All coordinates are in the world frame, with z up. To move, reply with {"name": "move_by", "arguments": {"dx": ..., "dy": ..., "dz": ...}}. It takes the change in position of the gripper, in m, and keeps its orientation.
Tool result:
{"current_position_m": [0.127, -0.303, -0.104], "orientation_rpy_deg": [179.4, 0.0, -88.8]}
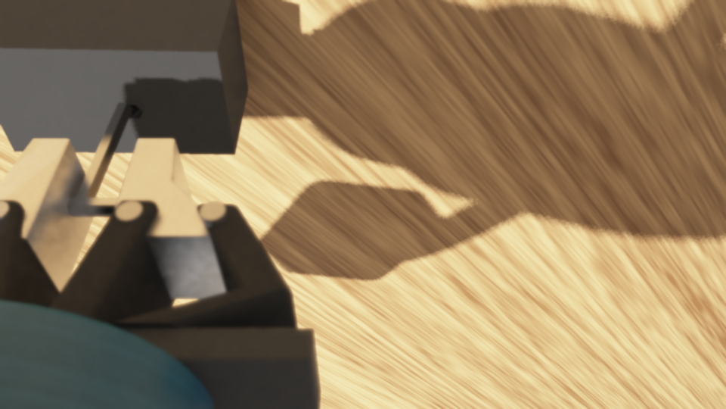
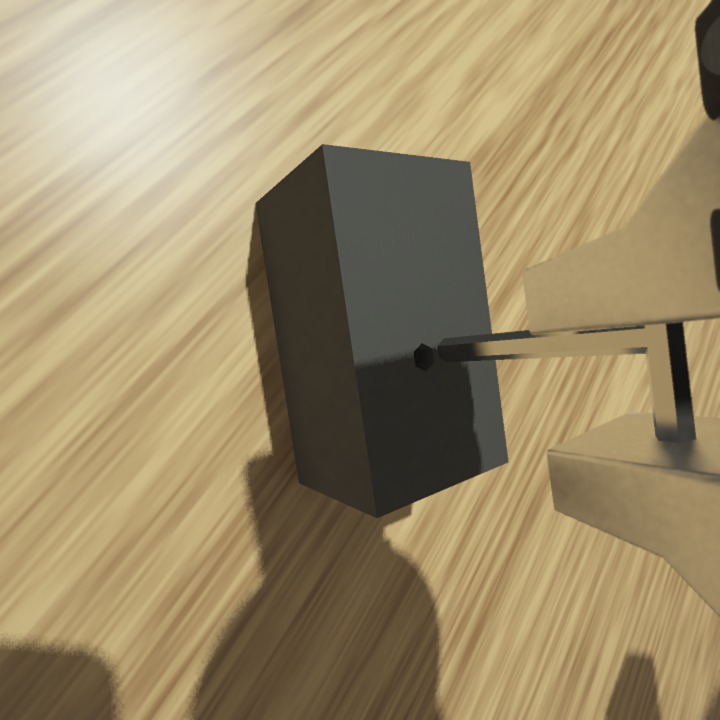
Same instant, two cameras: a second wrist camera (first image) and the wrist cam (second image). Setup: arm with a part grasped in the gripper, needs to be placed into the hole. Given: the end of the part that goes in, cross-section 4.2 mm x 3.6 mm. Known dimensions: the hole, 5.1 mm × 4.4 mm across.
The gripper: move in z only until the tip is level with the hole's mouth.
{"name": "move_by", "arguments": {"dx": 0.000, "dy": 0.000, "dz": -0.002}}
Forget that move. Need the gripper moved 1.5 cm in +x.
{"name": "move_by", "arguments": {"dx": 0.015, "dy": 0.000, "dz": 0.000}}
